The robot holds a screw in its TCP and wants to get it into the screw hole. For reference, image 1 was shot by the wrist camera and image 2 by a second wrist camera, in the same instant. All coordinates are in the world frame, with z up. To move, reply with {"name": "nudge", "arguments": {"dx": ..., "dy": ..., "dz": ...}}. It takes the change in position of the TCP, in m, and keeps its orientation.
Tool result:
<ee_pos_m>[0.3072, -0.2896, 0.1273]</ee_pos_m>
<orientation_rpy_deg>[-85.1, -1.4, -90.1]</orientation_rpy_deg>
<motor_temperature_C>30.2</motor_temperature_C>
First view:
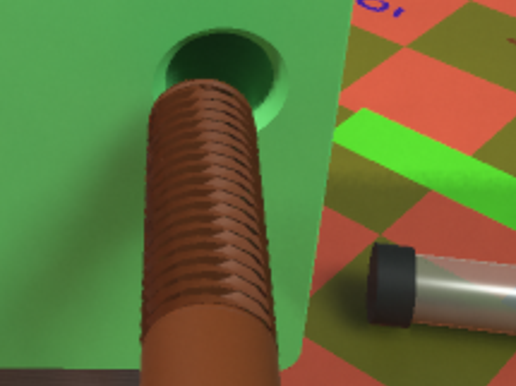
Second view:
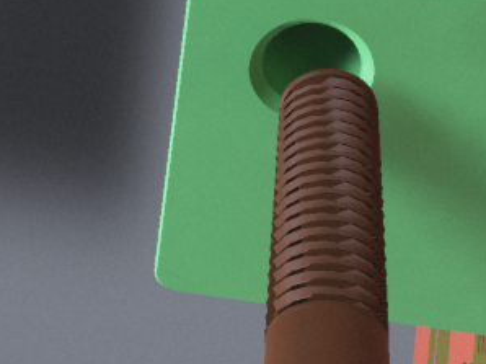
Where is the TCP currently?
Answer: [0.3072, -0.2896, 0.1273]
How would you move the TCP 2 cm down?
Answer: {"name": "nudge", "arguments": {"dx": 0.0000, "dy": 0.0000, "dz": -0.0200}}
